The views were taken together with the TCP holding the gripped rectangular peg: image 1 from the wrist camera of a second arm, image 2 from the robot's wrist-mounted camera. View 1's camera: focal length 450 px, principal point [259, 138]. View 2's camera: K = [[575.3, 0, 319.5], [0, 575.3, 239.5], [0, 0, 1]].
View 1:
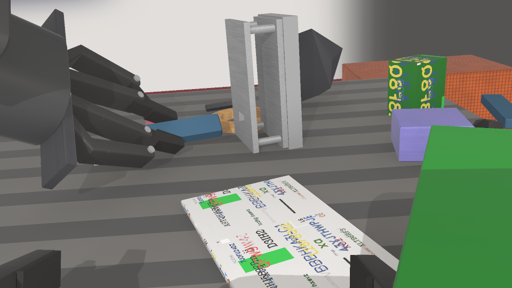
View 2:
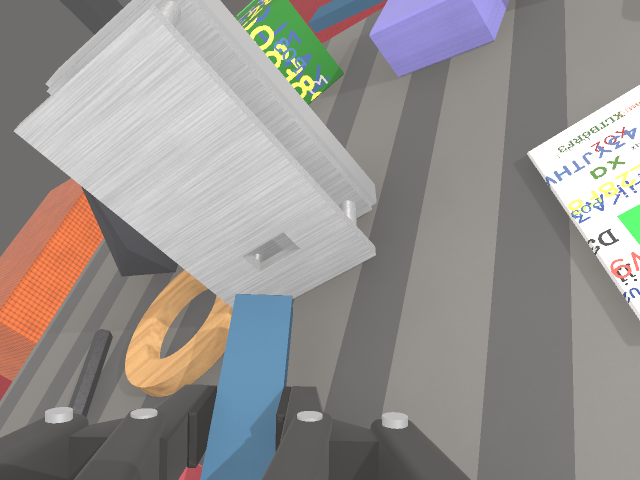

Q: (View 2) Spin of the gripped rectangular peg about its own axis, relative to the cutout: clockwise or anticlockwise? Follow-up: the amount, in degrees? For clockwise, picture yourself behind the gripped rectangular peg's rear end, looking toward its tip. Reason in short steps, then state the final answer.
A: Across its tip, its midline runs from [240, 300] to [290, 302]
Matched to the cutout, that would run from [246, 310] to [284, 292]
So it's rolled about 37° clockwise
Answer: 37° clockwise
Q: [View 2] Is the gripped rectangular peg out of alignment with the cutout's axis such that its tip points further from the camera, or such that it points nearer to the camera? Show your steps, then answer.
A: If it were straight, the gripped rectangular peg would be seen about 47° from end-on
It's seen about 50° from end-on
Its rear end leans 50 - 47 = 3° further from the camera, so its tip points nearer to the camera
Answer: nearer
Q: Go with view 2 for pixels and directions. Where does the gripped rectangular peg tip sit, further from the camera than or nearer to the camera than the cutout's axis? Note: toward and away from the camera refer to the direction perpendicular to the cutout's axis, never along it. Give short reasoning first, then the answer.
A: View 2: tip at [265, 301], cutout at [271, 252]
View 1: tip at [220, 124], cutout at [241, 118]
Let g be the gap along the axis, d the offset away from view 2's camera, and s the offset to the right in view 2
s ≈ -0.1 mm
In view 2 it looks 13.5 mm out along the axis: 0.67 g + 0.74 d = 13.5
In view 1 it looks 16.0 mm out along the axis: 0.97 g + 0.21 d - 0.12 s = 16.0
Solving: g = 15.6 mm, d = 4.1 mm
Answer: further
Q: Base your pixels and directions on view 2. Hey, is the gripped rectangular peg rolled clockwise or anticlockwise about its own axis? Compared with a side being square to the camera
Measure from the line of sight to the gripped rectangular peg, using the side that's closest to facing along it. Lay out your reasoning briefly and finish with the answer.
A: Across its tip, its midline runs from [240, 300] to [290, 302]
Square to the camera, that would run from [240, 298] to [289, 304]
So it's rolled about 9° anticlockwise
Answer: anticlockwise
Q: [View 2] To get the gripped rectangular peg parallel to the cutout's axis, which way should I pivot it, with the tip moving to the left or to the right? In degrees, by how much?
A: 1° left
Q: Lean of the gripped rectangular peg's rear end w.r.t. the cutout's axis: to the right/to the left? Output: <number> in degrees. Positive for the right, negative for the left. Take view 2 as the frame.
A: -1
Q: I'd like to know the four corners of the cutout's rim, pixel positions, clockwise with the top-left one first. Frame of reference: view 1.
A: [238, 110], [244, 116], [245, 126], [239, 121]
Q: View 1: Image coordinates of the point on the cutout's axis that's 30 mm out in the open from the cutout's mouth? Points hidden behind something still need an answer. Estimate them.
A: [200, 124]
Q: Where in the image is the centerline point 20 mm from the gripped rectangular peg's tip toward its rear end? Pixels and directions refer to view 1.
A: [192, 129]
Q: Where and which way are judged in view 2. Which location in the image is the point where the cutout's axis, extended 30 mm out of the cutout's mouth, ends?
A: [261, 332]
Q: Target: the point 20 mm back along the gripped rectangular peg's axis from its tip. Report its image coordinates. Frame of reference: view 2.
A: [256, 363]
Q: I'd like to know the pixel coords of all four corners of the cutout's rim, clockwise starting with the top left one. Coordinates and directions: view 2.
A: [242, 256], [283, 232], [300, 248], [259, 271]
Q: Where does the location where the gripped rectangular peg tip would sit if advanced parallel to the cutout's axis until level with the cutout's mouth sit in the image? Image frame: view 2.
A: [269, 263]
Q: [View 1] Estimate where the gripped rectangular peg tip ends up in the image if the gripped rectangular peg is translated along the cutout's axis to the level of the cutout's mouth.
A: [241, 121]
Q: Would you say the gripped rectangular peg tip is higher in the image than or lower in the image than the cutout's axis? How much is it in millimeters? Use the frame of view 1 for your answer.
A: 1.9 mm lower
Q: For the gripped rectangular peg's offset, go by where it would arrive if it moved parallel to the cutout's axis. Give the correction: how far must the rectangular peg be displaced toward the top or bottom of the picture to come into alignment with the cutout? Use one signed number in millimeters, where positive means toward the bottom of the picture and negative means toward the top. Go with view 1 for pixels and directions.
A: -1.9 mm
